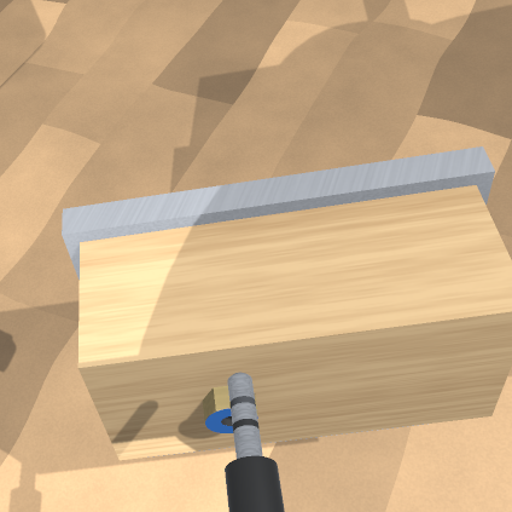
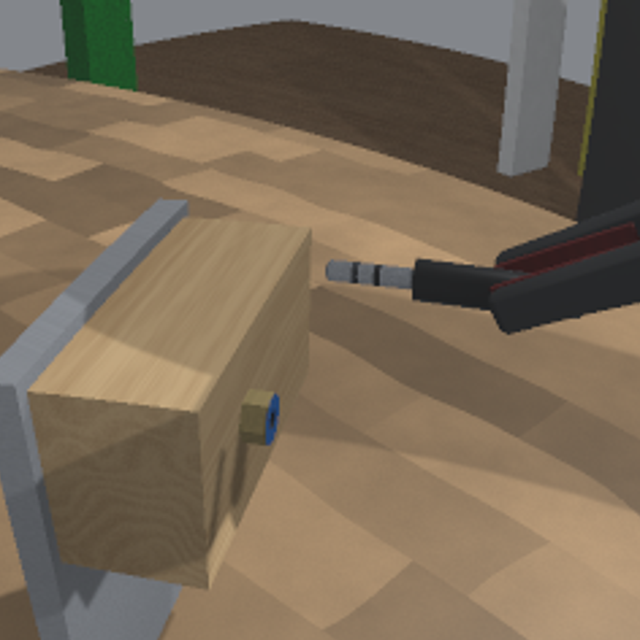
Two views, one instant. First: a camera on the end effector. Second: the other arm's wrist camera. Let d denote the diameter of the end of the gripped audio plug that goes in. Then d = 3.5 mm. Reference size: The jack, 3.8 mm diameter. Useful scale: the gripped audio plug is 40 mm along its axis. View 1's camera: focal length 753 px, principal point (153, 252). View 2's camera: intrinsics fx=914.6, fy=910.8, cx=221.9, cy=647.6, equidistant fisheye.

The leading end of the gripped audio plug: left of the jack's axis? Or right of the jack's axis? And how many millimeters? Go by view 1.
2.1 mm right
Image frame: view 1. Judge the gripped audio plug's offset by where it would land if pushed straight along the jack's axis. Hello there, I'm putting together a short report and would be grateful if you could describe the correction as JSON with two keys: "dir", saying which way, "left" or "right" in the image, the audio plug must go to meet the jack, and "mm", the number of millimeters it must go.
{"dir": "left", "mm": 2.1}
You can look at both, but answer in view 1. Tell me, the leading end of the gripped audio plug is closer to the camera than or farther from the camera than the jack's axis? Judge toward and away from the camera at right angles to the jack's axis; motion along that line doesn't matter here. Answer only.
Closer
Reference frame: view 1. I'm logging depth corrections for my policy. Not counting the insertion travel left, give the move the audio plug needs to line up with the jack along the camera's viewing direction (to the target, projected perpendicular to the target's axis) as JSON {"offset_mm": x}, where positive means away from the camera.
{"offset_mm": 29.3}
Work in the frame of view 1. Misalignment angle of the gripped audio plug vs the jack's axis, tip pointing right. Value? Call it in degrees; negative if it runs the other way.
0.8
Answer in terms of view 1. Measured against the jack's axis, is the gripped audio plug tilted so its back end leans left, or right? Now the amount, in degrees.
0.8 degrees left
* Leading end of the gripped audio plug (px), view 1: (239, 377)
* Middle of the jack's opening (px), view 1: (231, 420)
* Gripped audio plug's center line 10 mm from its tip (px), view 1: (247, 440)
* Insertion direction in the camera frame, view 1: [-0.05, -0.76, 0.65]
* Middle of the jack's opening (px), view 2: (272, 419)
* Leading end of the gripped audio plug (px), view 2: (327, 270)
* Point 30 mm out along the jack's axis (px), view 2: (441, 447)
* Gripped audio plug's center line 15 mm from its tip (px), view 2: (421, 280)
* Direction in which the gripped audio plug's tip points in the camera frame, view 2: [-0.95, -0.18, 0.26]
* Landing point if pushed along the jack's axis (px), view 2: (275, 264)
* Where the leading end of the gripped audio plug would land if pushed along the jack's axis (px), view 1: (232, 328)
